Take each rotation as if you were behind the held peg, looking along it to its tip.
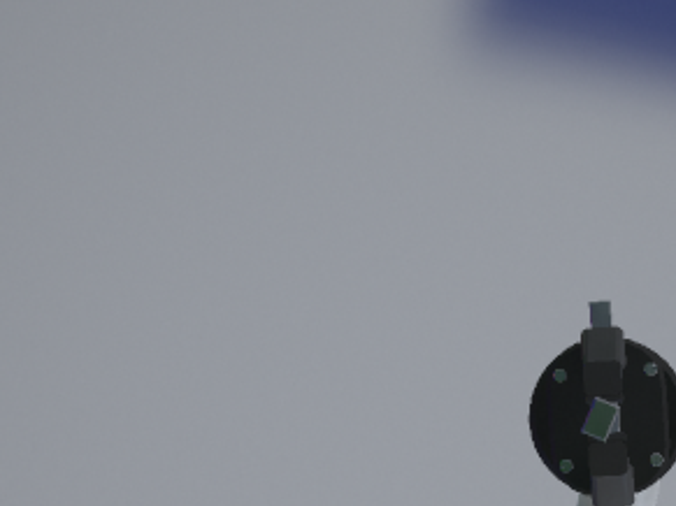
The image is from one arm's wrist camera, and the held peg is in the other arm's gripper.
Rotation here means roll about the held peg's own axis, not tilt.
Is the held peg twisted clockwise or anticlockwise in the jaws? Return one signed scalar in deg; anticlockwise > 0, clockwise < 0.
26.6
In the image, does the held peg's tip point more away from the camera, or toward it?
Toward
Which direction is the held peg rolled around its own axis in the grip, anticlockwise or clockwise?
Anticlockwise
